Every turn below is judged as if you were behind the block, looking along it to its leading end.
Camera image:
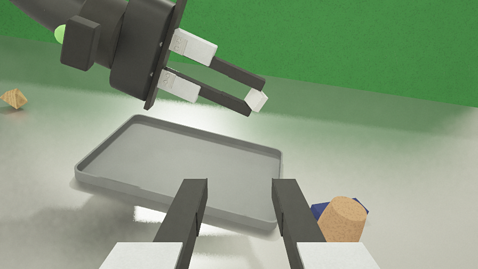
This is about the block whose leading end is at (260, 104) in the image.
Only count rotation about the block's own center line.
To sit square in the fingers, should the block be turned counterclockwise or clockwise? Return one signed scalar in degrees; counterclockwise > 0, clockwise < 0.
-8
